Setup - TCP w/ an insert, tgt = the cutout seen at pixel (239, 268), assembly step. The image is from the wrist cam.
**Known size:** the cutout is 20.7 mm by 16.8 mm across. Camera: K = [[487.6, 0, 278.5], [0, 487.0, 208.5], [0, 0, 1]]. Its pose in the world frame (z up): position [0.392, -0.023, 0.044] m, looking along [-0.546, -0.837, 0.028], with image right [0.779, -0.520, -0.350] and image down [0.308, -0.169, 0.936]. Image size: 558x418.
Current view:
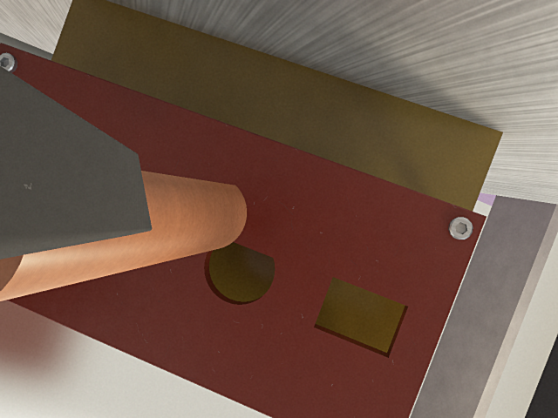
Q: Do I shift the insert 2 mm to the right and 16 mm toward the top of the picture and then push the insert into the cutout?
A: Not yet. That move goes the wrong way. Tilt the insert's tail end 4° to the right, pivoting on its tip. Turn it 32° clockwise, as seen from its tail end. Shift the insert 2 mm to the right and 16 mm toward the bottom of the picture. Then slide it straight in.
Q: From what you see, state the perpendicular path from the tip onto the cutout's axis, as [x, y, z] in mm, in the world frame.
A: [7.0, -3.3, 13.9]
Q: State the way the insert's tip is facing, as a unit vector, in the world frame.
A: [-0.37, -0.93, -0.05]
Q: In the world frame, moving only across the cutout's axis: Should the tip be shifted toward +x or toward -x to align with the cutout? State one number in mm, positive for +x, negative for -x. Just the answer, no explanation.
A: 7
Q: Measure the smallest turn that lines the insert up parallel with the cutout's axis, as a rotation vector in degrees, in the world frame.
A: [-2, 1, -4]
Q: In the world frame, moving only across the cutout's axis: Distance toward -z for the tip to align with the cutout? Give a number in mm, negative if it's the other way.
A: -14
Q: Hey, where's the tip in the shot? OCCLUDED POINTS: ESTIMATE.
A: [211, 212]
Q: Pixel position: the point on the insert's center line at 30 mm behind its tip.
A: [154, 213]
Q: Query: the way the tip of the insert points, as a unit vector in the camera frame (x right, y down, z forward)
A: [0.21, 0.00, 0.98]
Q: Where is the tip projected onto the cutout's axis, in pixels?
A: [220, 277]
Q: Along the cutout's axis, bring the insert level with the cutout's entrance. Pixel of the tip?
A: [231, 213]
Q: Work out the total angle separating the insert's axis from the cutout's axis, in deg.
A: 5°
